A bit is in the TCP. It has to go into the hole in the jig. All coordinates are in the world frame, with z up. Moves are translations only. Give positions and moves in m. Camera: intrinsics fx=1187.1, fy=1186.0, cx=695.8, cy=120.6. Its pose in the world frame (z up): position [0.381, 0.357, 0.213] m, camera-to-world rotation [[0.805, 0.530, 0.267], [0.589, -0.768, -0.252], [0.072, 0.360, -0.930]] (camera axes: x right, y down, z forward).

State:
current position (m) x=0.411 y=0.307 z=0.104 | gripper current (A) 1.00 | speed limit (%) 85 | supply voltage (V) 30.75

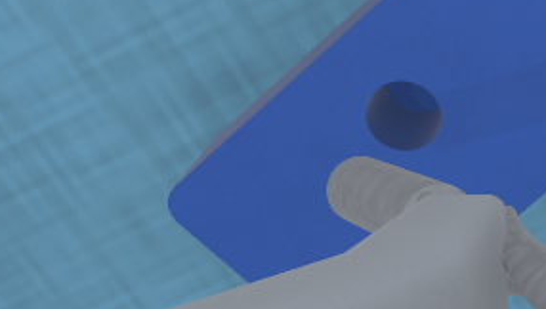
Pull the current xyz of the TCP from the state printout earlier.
x=0.411 y=0.307 z=0.104
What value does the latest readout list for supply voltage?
30.75 V
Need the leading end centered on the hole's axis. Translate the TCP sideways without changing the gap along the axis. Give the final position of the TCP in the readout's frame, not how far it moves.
x=0.413 y=0.309 z=0.104
